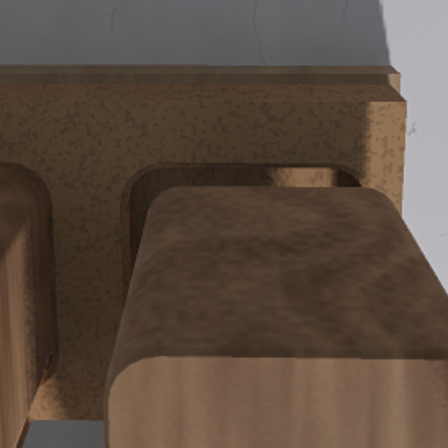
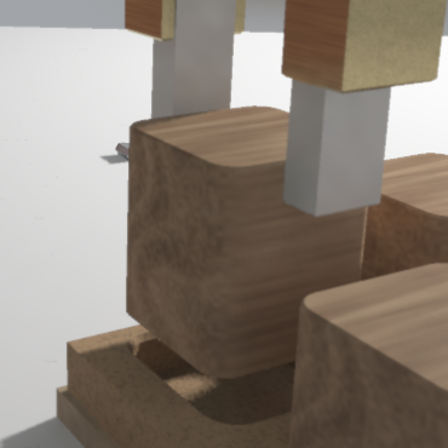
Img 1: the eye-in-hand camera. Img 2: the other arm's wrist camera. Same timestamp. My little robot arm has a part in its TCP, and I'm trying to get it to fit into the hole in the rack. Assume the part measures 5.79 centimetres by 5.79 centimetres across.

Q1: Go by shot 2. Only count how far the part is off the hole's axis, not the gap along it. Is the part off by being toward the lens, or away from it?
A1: Away from the lens, 3.7 mm.
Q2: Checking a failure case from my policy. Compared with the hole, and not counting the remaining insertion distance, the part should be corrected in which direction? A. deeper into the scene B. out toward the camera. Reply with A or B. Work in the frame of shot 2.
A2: B
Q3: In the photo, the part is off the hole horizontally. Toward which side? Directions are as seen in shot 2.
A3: The left side
